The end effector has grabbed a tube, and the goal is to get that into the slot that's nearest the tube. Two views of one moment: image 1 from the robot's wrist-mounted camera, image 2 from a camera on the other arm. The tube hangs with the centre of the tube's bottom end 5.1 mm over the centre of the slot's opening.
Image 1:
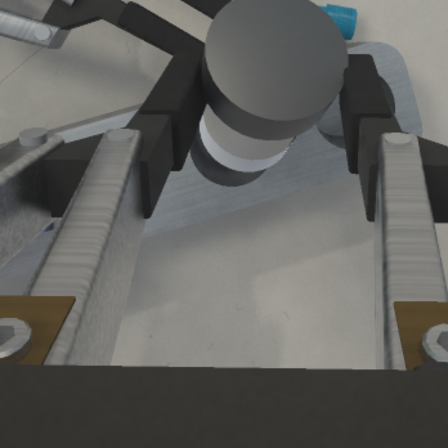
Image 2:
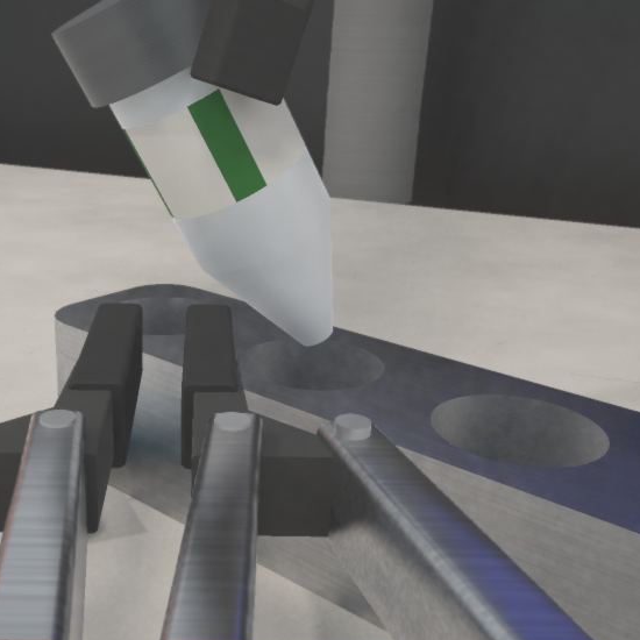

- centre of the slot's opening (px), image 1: (232, 144)
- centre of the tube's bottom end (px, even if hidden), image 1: (235, 152)
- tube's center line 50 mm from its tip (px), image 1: (260, 94)
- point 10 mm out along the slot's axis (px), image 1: (231, 149)
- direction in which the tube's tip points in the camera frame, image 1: [-0.22, 0.42, 0.88]
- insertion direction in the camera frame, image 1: [-0.09, -0.05, 0.99]
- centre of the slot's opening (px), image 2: (311, 362)
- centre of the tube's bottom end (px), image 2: (316, 335)
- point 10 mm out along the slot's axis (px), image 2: (314, 315)
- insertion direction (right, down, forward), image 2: [-0.01, 0.94, 0.33]
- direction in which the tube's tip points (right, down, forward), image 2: [0.46, 0.80, 0.39]
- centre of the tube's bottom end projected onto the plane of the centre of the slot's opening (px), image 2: (315, 359)
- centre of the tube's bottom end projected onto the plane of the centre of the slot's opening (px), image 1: (235, 149)
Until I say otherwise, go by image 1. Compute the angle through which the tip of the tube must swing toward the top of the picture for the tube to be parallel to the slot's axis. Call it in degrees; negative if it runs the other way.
27
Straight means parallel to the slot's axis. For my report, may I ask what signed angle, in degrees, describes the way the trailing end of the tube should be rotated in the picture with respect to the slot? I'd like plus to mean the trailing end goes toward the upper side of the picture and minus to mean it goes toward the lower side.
-27°
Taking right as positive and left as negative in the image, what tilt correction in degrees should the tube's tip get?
8°
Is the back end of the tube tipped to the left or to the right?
right
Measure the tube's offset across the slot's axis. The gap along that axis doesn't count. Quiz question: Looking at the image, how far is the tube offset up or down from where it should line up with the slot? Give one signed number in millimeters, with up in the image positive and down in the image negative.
-1.9 mm
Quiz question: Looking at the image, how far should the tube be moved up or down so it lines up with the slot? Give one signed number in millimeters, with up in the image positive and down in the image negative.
+1.9 mm
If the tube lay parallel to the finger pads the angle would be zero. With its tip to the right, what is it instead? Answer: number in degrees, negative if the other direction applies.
-12
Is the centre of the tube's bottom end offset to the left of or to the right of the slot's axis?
right
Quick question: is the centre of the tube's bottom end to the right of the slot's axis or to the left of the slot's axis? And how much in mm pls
right, 1.2 mm
